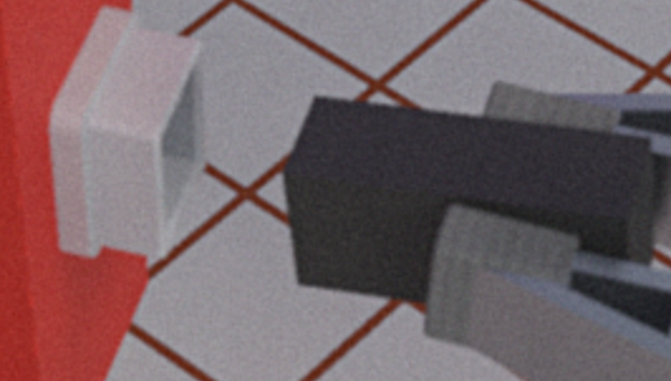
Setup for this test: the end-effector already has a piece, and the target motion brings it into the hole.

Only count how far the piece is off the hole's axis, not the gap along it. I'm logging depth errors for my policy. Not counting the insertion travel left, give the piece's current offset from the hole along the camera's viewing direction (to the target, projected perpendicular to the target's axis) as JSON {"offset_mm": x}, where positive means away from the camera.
{"offset_mm": -29}
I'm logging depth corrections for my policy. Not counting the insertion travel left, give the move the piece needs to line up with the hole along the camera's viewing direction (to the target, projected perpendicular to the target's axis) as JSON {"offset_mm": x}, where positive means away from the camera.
{"offset_mm": 29}
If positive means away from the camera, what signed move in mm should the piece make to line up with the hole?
+29 mm
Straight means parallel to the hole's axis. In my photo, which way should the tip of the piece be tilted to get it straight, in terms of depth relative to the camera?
Toward the camera
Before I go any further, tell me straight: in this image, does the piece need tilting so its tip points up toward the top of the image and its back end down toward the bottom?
Yes
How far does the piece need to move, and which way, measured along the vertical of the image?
2 mm toward the top
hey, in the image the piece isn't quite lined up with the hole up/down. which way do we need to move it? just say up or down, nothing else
up
